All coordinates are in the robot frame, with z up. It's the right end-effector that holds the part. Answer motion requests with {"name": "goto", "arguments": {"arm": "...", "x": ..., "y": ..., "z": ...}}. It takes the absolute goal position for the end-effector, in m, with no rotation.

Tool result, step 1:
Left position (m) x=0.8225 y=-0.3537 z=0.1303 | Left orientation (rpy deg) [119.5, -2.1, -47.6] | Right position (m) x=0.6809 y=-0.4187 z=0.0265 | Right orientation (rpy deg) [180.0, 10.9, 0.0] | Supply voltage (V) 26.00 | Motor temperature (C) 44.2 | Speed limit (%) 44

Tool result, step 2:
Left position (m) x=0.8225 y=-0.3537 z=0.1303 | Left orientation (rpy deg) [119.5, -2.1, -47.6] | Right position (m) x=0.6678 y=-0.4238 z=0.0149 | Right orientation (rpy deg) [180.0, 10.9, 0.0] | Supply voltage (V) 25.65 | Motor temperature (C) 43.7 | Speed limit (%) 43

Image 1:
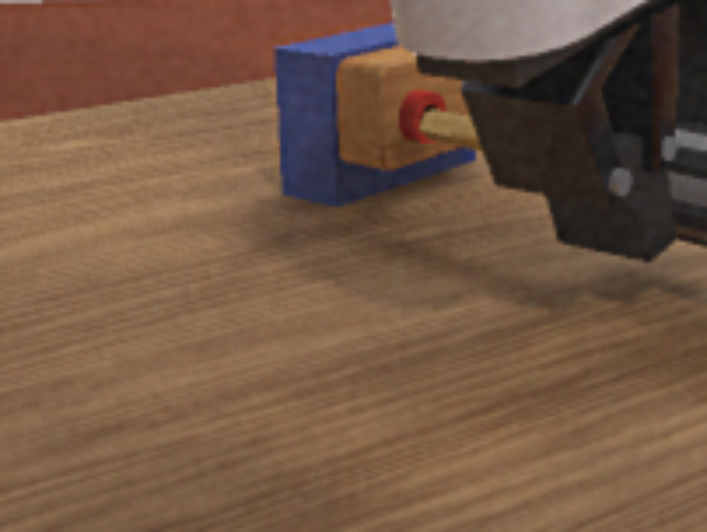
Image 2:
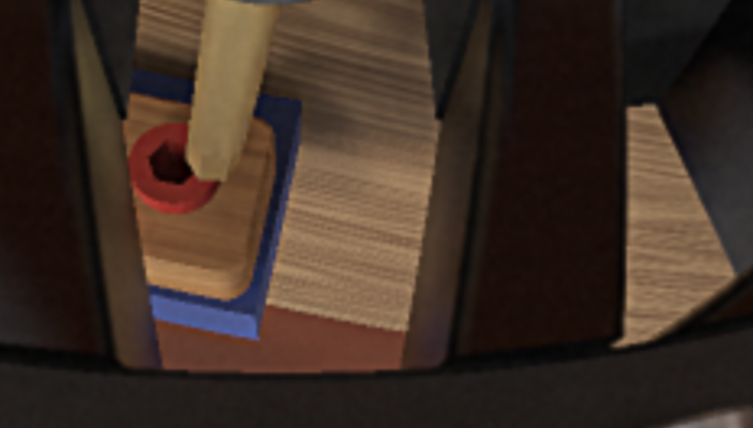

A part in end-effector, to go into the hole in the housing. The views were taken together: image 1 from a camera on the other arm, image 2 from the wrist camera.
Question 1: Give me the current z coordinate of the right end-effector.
0.0149

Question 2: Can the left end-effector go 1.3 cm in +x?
{"name": "goto", "arguments": {"arm": "left", "x": 0.8355, "y": -0.3537, "z": 0.1303}}
